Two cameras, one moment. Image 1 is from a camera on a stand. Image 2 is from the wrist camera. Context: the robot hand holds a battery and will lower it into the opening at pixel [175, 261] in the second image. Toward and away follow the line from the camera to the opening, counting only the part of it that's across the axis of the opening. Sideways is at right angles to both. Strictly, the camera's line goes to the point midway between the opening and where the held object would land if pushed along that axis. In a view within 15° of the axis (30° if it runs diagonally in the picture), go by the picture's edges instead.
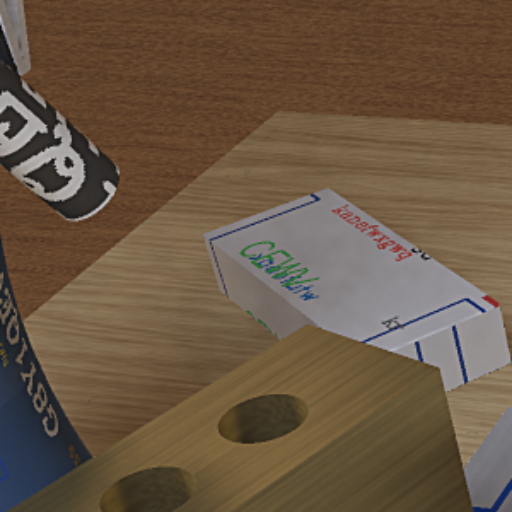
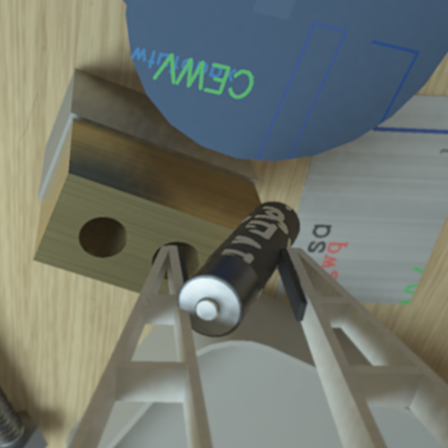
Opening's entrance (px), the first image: [263, 418]
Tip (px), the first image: [90, 192]
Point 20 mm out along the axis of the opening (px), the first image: [223, 291]
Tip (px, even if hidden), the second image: [274, 225]
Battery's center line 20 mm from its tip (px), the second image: [249, 256]
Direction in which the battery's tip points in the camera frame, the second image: [0.47, -0.35, 0.81]
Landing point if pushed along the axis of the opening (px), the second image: [252, 167]
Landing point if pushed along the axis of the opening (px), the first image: [146, 348]
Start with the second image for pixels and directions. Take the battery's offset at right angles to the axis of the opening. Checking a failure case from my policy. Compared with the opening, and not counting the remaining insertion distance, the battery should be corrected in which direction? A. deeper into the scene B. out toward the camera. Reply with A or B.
A
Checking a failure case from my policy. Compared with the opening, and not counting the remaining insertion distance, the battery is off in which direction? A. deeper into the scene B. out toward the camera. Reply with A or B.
B
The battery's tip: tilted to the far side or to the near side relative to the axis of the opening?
Far side
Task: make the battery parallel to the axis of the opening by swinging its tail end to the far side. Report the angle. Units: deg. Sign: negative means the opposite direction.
21
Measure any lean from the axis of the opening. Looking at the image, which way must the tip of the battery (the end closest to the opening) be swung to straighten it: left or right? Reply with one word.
left
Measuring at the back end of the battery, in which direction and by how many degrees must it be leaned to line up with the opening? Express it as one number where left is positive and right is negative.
-21°
